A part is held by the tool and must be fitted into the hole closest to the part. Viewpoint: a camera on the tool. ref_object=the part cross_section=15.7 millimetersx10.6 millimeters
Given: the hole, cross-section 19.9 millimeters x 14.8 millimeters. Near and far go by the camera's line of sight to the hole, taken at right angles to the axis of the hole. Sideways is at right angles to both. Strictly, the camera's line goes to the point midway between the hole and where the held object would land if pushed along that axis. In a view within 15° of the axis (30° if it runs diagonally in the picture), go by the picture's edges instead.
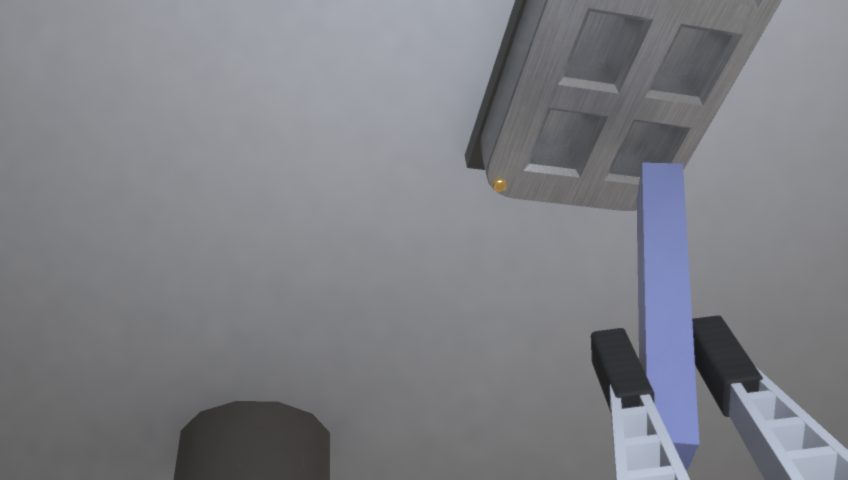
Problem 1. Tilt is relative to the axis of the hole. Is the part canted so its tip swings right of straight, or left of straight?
Right

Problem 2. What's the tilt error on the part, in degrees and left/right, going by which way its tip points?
15.8° right

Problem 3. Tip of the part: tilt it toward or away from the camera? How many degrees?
Away, 2.9°

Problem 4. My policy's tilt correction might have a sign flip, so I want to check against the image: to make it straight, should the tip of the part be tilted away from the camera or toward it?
The tip should be tilted away from the camera.

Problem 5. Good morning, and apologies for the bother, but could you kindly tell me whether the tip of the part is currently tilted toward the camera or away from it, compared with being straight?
Toward

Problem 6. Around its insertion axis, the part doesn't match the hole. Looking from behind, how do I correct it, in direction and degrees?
Clockwise by 19.1°

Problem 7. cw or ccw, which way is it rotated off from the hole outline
ccw

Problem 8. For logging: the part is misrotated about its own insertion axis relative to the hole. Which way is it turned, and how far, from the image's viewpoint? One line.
counterclockwise 19.1 degrees

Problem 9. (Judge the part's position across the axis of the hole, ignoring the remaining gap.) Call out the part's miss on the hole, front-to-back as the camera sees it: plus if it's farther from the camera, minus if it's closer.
-5.7 mm
